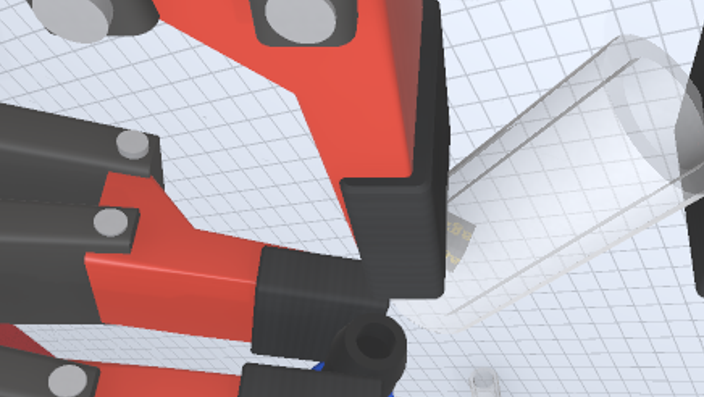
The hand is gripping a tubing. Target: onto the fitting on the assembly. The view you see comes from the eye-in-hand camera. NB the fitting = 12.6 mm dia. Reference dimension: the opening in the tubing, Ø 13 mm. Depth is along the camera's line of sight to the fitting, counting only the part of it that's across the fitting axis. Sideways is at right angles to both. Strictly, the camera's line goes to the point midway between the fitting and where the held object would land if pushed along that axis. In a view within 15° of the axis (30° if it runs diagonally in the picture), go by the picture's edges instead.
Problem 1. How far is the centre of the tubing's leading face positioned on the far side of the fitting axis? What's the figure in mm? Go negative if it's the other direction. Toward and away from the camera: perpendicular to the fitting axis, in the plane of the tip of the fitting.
2.9
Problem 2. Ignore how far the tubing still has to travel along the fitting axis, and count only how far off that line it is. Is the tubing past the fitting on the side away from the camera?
Yes
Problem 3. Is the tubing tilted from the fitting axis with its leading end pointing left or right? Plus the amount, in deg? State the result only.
Left, 19 degrees
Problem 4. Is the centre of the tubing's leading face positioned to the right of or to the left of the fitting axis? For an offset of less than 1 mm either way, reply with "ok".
Right
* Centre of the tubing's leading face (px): (431,271)
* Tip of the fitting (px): (376,340)
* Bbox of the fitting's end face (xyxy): [344, 312, 407, 369]
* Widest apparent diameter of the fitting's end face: 63 px
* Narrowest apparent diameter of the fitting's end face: 56 px
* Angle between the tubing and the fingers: 39 degrees
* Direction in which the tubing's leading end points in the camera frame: [-0.64, 0.36, 0.68]
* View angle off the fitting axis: 27 degrees
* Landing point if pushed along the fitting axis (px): (398,333)
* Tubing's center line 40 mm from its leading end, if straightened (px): (540,70)
